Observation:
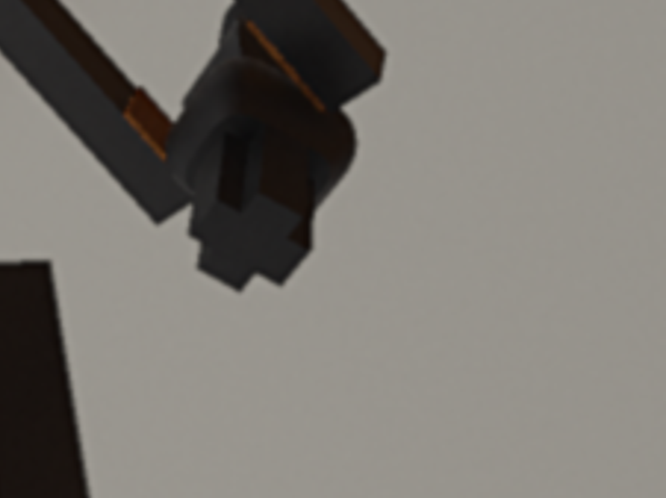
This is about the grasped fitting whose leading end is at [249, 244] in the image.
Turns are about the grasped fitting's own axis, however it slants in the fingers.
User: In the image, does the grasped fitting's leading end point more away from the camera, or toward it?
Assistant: toward

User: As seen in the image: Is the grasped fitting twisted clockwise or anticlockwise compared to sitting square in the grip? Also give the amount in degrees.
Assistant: anticlockwise, 19°
